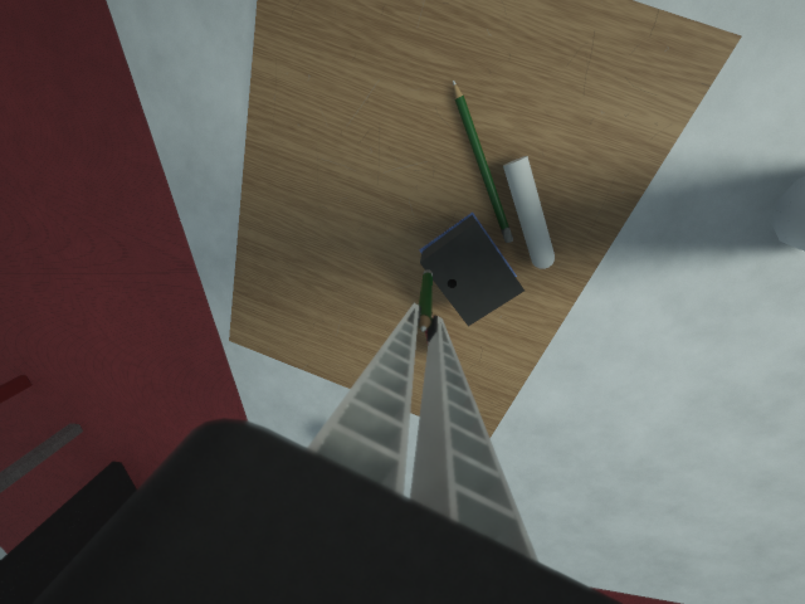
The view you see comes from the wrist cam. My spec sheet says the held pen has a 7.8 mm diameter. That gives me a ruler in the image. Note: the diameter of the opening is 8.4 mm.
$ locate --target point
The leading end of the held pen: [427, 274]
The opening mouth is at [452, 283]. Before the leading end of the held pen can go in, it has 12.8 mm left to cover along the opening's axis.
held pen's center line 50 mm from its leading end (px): [426, 286]
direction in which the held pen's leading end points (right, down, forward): [0.08, -0.26, 0.96]
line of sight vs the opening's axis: 17°
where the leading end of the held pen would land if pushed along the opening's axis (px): [428, 270]
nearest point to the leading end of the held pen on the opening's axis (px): [452, 288]
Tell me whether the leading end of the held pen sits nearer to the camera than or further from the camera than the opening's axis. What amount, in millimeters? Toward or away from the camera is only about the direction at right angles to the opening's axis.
nearer, 13 mm
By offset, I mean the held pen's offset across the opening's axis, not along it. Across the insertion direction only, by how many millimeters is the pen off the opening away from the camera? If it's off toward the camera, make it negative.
-13 mm
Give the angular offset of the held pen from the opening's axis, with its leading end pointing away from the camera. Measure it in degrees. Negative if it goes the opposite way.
+6
